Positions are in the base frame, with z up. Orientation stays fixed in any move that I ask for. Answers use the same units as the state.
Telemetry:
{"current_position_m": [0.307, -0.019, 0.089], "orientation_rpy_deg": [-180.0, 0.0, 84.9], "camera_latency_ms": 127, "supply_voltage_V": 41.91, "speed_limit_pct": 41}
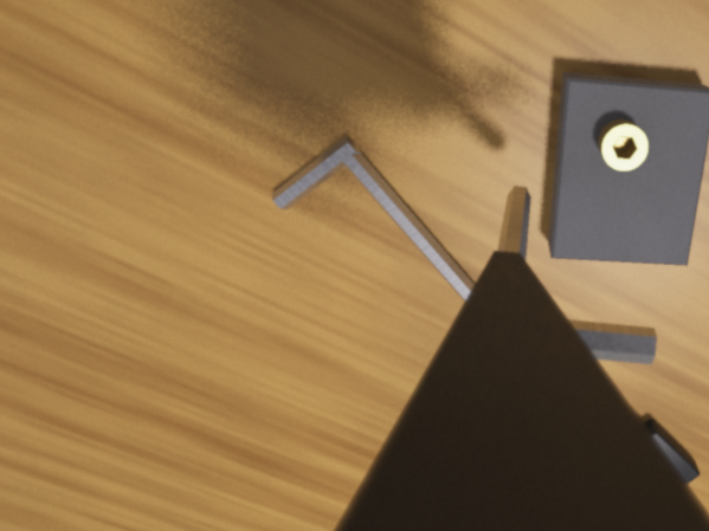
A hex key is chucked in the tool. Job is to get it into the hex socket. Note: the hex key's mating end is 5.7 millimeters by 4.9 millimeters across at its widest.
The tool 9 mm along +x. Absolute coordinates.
[0.316, -0.019, 0.089]
